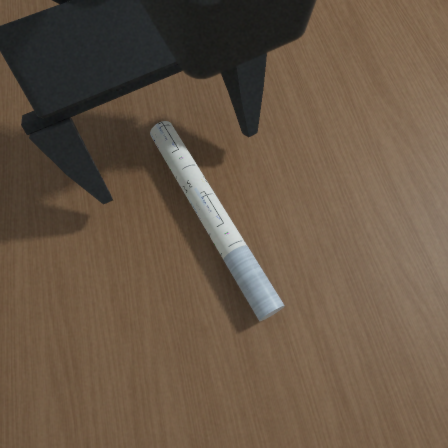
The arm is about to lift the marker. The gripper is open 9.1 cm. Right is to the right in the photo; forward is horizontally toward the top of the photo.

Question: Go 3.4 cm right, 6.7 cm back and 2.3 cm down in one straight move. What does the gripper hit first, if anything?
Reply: The table
